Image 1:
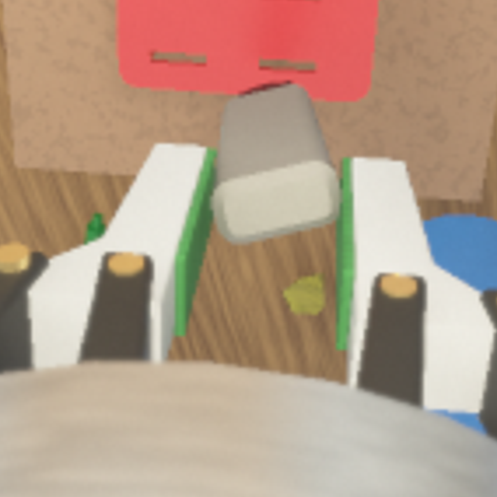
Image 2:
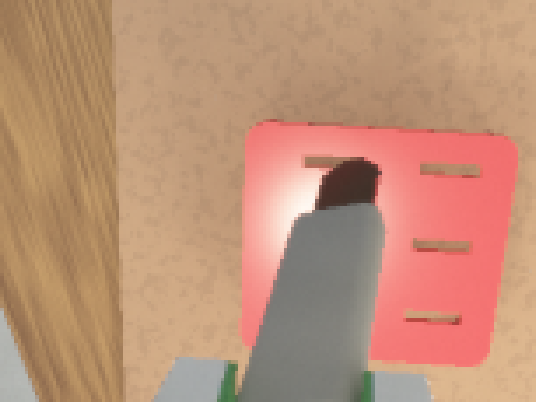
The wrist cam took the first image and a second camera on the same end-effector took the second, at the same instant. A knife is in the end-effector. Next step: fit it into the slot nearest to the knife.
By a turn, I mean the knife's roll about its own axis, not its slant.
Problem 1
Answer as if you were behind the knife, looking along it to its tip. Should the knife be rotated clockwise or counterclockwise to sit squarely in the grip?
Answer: Clockwise

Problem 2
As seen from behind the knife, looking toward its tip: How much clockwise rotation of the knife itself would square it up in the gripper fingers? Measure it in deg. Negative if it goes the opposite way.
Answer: 16

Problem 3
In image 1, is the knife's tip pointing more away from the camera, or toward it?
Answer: Away

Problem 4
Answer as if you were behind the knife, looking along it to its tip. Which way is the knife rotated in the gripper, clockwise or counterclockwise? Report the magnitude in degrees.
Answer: Counterclockwise, 16°
